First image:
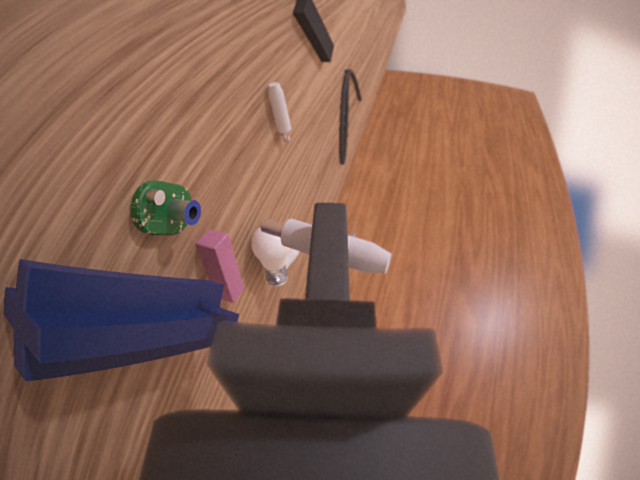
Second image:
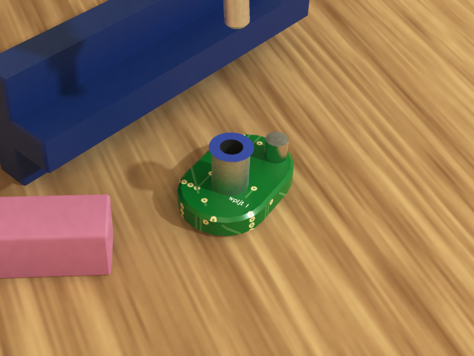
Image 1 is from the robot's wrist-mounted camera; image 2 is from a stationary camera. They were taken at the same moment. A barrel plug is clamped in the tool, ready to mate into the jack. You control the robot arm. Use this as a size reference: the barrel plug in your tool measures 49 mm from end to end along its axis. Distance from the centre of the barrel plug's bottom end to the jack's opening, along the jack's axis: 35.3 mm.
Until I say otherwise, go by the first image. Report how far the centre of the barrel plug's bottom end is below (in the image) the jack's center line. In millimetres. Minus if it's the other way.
-0.4
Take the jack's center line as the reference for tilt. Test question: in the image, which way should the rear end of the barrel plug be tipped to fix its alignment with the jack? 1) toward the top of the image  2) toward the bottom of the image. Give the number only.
1
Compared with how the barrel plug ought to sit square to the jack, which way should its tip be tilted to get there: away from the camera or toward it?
Toward it
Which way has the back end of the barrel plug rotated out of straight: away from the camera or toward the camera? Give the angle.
Toward the camera, 1.6°
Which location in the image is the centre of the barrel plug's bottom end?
x=262, y=224
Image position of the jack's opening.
x=193, y=212
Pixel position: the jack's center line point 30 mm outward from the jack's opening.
x=250, y=223
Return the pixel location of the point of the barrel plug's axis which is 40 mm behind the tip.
x=362, y=255
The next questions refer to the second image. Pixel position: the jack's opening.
x=231, y=147
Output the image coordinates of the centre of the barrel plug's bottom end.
x=237, y=24
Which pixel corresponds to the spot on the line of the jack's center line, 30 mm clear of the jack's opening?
x=235, y=43
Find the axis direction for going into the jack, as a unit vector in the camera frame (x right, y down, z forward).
[-0.04, 0.73, 0.68]
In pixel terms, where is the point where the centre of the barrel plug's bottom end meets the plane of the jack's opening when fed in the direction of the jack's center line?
x=231, y=148
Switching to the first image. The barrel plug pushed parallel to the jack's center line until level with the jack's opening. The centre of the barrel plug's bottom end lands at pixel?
x=193, y=211
